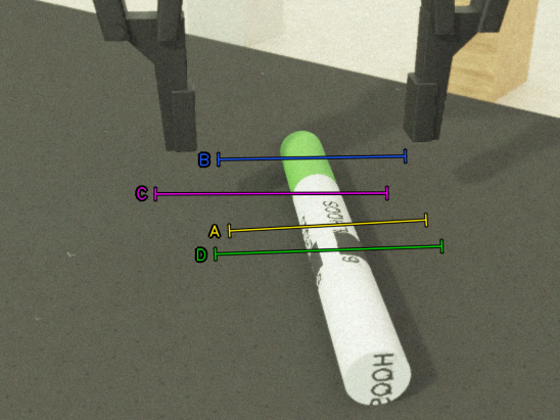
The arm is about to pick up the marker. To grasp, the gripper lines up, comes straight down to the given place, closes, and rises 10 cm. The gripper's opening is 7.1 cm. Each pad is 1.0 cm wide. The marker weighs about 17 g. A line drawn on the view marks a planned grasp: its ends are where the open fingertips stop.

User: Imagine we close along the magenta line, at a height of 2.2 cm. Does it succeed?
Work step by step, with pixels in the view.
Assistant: Open fingertips: (155, 194) and (387, 193)
Way in: clear.
Between the pads: nothing. They close 0.5 cm short of it.
Answer: No.
